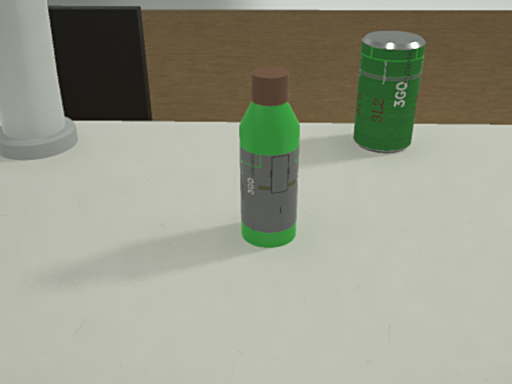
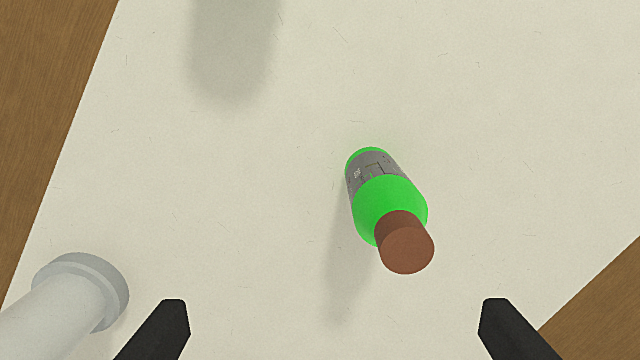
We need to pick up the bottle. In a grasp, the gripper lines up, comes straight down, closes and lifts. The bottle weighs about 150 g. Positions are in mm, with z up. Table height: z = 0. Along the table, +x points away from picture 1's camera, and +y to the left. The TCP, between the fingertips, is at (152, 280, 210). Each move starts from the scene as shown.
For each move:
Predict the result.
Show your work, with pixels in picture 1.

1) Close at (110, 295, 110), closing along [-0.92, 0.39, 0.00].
Open fingertips: (220, 131) and (266, 94)
Their height above the table: 110 mm
Way in: clear.
The fingers overlap it by 31 mm from their tips.
They meet a corner or a slope.
That's too steep for friction to hold.
Answer: It slips out as the fingers close.

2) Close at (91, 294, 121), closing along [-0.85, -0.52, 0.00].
Open fingertips: (218, 90) and (278, 125)
Their height above the table: 121 mm
Way in: clear.
Between the pads: nothing. They close 3 mm to the side of it.
Answer: The fingers miss it, and close on air.

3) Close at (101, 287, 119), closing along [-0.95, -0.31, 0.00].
Open fingertips: (238, 87) and (274, 125)
Their height above the table: 119 mm
Way in: clear.
The fingers overlap it by 22 mm from their tips.
They meet a corner or a slope.
That's too steep for friction to hold.
Answer: It slips out as the fingers close.
